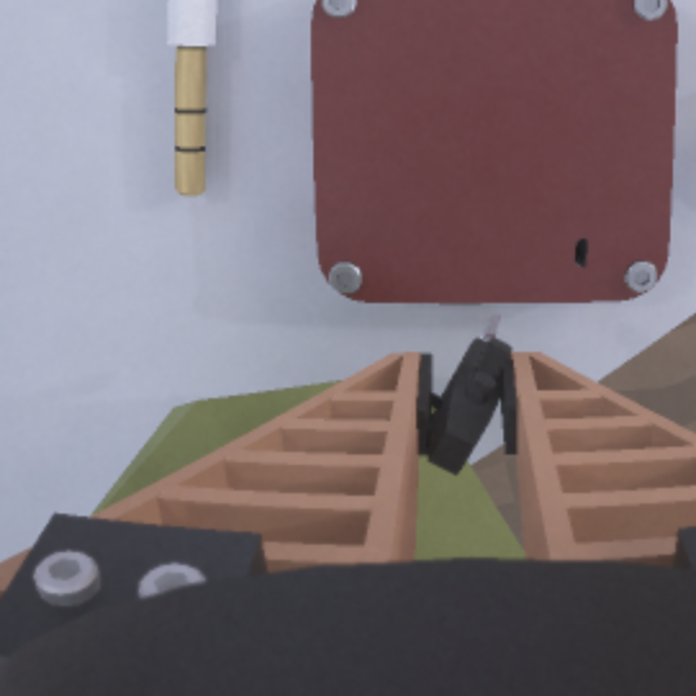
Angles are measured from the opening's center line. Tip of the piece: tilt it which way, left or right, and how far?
8° to the left
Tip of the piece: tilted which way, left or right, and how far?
8° to the right
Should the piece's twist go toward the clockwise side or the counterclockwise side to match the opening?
counterclockwise
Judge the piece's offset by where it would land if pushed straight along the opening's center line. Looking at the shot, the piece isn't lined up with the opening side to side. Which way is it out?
Left
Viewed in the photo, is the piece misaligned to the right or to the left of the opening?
Left
